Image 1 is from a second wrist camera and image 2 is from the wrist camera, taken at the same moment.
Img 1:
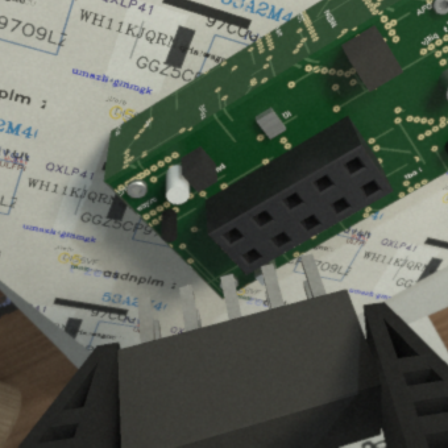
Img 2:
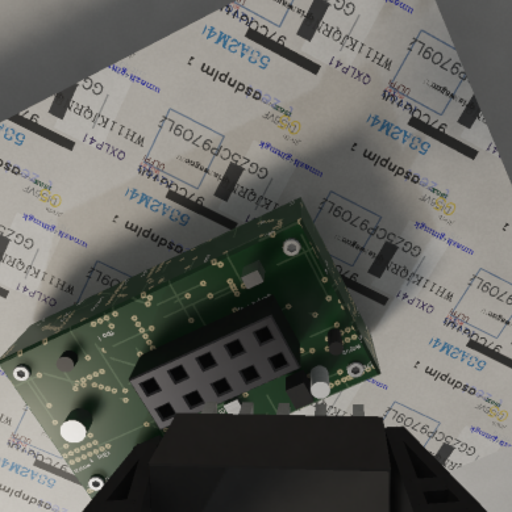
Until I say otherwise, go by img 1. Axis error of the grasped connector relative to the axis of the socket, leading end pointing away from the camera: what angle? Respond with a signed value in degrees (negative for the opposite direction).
-8.0
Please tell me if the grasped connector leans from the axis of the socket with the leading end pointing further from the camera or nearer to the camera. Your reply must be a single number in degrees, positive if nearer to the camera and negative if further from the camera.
8.0
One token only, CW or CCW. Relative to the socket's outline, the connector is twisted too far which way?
CW
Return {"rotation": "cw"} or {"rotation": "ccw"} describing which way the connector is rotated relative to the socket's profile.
{"rotation": "cw"}
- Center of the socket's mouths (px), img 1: (301, 213)
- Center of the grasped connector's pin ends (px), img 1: (230, 291)
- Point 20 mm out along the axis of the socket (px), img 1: (320, 281)
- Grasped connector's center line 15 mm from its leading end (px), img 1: (244, 363)
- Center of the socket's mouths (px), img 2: (214, 374)
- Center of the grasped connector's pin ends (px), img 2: (284, 425)
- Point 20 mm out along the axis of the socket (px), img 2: (201, 425)
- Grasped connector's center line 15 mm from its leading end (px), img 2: (277, 465)
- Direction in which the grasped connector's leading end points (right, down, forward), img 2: [0.07, -0.11, 0.99]
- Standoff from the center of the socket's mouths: 19.2 mm
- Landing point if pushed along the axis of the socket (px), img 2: (286, 377)
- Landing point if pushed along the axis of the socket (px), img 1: (222, 224)
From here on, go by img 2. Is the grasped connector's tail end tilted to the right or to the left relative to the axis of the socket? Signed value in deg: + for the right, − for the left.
-5.3
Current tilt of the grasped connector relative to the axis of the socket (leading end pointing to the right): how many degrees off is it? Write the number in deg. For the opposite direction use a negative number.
5.3
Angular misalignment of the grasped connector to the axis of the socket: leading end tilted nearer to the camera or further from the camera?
Further
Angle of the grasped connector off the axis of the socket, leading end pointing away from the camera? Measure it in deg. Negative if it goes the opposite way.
7.1
